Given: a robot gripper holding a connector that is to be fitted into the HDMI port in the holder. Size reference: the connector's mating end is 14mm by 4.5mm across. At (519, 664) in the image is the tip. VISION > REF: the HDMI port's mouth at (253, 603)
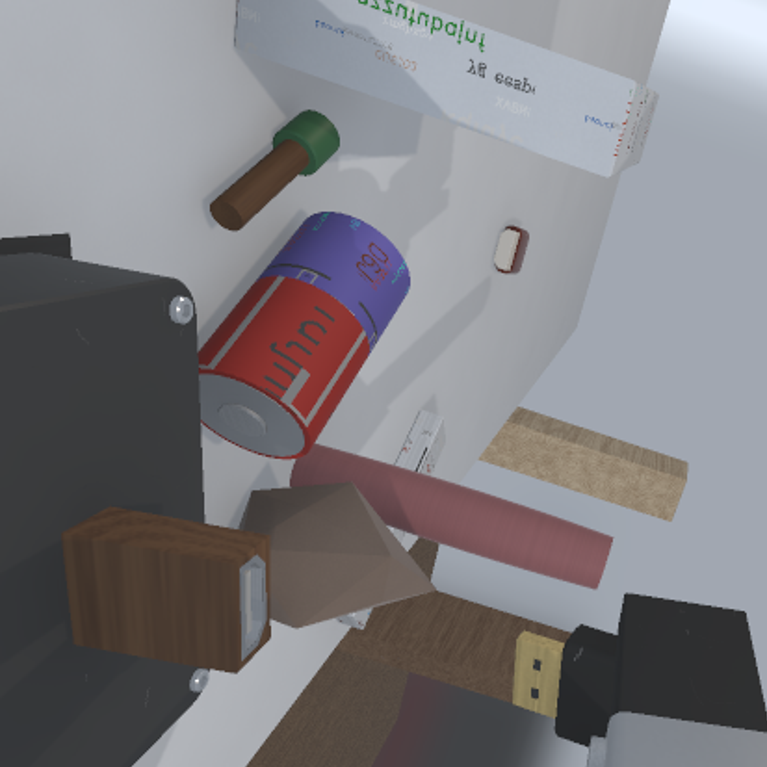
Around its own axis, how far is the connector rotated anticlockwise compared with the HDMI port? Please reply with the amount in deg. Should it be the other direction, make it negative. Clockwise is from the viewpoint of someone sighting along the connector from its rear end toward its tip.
3.4
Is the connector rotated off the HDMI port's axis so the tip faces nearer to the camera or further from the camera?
further
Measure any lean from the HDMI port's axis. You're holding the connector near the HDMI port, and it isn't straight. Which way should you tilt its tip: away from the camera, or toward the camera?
toward
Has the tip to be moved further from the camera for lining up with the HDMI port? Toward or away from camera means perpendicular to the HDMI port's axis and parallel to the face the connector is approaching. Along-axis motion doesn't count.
no
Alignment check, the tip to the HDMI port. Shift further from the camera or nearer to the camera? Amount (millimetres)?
12.5 mm nearer
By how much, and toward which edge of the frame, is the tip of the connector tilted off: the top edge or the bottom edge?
7.3° toward the top edge
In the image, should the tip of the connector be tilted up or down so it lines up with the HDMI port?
down
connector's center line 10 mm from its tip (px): (571, 681)
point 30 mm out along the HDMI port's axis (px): (438, 637)
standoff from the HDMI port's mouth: 42.3 mm
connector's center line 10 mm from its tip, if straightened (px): (575, 674)
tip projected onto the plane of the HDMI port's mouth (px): (282, 621)
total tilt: 14.6°
